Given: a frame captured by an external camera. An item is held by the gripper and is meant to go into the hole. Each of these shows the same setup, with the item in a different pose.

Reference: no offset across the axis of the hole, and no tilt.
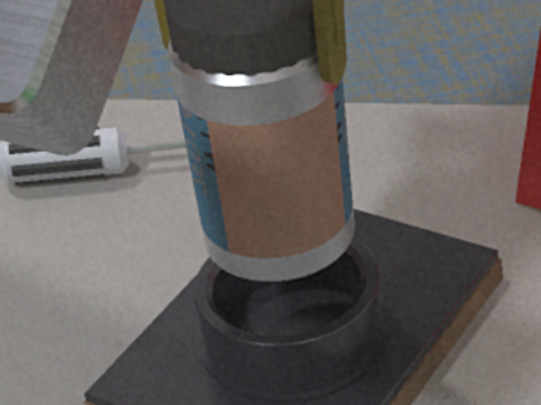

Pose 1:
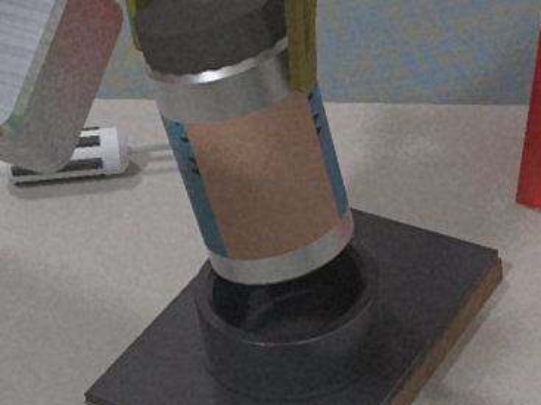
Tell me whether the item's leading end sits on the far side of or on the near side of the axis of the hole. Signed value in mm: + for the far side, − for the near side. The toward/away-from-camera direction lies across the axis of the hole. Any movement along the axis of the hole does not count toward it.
3.9
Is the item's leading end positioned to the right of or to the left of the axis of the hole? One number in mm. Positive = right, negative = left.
0.7
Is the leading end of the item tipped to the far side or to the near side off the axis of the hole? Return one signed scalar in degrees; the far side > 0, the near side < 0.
-8.2
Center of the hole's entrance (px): [285, 280]
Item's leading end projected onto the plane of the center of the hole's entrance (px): [286, 272]
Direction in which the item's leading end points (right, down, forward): [0.25, 0.74, 0.62]

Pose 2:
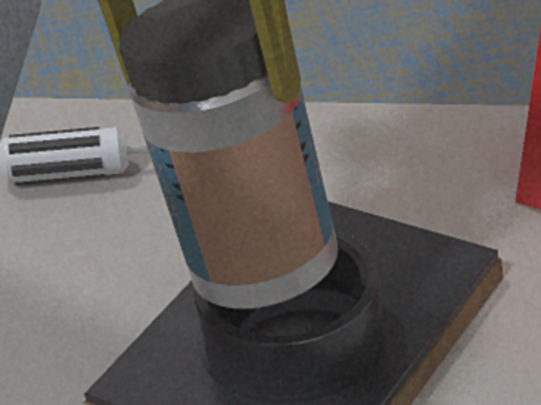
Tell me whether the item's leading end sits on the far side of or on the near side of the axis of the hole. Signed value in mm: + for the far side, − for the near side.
-4.7
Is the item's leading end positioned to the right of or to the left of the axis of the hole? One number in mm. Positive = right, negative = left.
-5.9
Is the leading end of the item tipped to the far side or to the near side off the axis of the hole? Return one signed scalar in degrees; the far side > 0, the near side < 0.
-4.7
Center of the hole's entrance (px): [285, 280]
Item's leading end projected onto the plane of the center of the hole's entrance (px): [269, 292]
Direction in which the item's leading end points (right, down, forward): [0.22, 0.71, 0.67]

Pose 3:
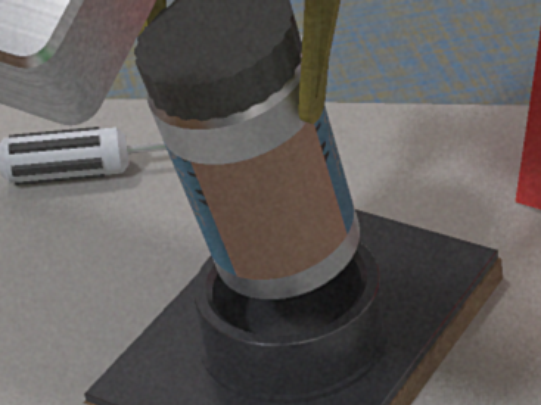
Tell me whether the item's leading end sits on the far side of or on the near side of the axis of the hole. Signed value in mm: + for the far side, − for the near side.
2.1
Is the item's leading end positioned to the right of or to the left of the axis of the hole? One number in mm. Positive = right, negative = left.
2.3
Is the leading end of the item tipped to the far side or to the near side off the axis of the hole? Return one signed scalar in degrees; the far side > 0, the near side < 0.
4.0
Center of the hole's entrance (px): [285, 280]
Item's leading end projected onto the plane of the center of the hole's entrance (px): [292, 275]
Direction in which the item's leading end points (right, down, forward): [0.25, 0.59, 0.77]

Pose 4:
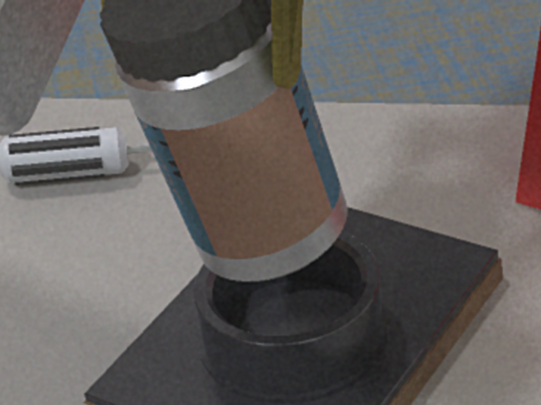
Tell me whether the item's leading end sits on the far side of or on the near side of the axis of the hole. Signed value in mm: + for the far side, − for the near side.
-9.2
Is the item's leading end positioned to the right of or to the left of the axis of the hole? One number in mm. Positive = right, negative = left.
-1.7
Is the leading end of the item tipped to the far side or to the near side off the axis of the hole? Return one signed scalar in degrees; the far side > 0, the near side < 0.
0.2
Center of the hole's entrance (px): [285, 280]
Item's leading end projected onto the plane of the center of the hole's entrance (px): [283, 299]
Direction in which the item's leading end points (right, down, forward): [0.29, 0.63, 0.72]

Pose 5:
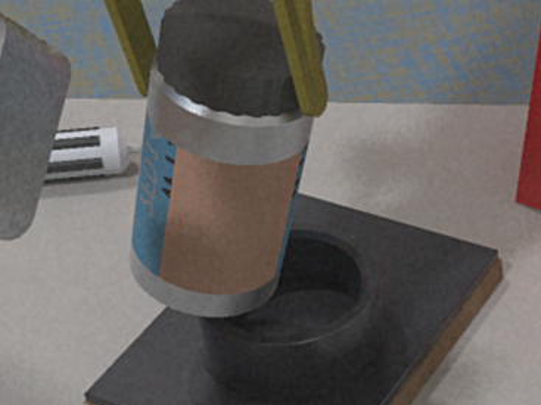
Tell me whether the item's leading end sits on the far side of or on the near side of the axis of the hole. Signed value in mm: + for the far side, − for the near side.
-4.1
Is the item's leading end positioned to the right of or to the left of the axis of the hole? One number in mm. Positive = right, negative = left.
-26.4
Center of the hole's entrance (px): [285, 280]
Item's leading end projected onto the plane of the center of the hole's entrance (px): [209, 301]
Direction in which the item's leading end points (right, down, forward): [-0.18, 0.68, 0.71]

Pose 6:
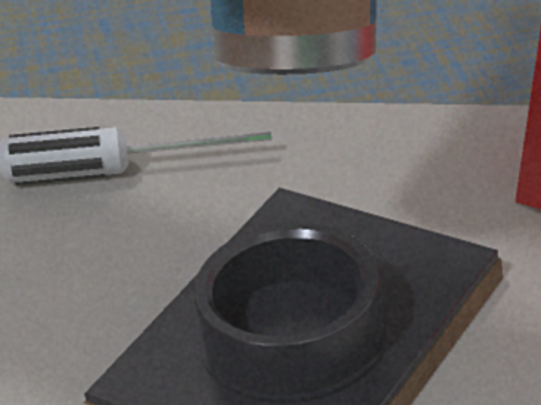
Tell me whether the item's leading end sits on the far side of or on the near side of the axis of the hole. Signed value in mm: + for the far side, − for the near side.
13.7
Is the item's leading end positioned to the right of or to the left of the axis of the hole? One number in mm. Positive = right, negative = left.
11.3
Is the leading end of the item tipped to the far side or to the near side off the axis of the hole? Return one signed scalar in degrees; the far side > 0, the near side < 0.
-19.9
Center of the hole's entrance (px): [285, 280]
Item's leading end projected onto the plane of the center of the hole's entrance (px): [316, 250]
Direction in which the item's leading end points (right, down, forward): [0.03, 0.89, 0.46]

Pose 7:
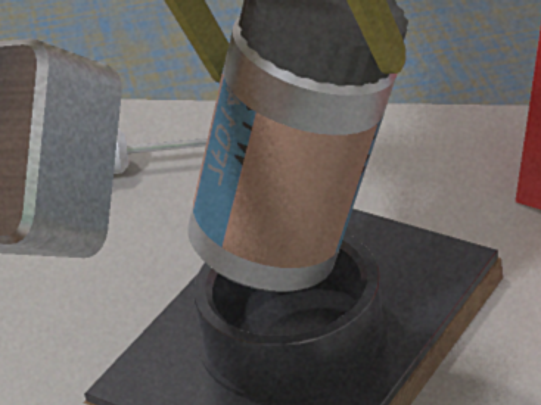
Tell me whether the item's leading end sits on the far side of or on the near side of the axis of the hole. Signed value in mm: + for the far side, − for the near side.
-2.5
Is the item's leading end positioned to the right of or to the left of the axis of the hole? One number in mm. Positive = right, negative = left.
-6.7
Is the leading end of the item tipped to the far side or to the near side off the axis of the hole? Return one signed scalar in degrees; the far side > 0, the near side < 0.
-1.1
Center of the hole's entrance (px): [285, 280]
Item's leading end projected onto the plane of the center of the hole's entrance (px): [266, 288]
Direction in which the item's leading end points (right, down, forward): [-0.23, 0.69, 0.69]
